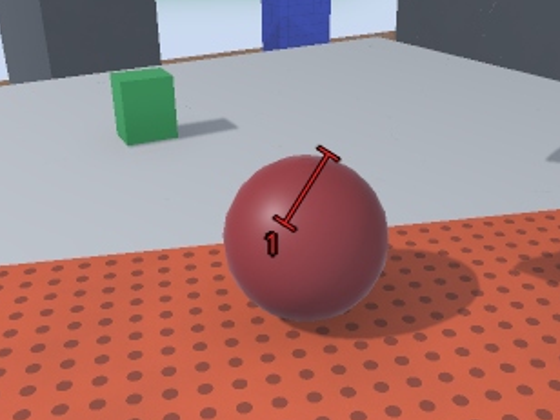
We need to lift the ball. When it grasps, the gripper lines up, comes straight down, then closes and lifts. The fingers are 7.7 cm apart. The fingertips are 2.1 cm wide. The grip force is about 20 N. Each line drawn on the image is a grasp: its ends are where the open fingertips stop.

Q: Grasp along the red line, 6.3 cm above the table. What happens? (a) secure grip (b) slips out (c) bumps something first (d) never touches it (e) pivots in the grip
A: b
